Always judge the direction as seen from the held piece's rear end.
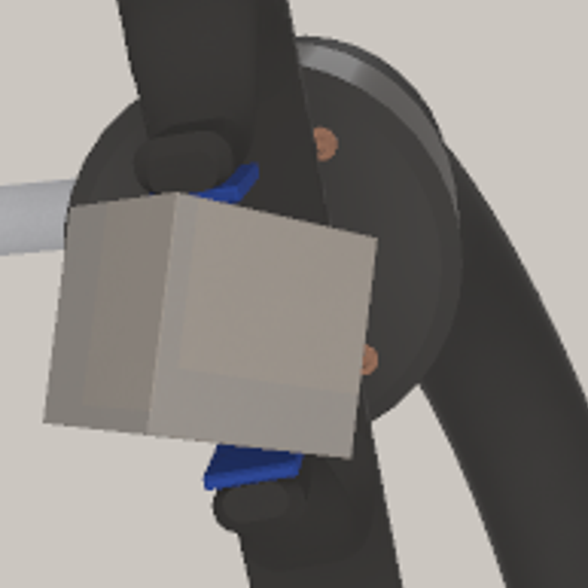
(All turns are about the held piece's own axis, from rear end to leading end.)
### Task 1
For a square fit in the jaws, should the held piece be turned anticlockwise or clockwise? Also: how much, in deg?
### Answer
24° clockwise
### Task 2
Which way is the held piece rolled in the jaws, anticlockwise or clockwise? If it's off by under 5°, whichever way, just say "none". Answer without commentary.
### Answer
anticlockwise
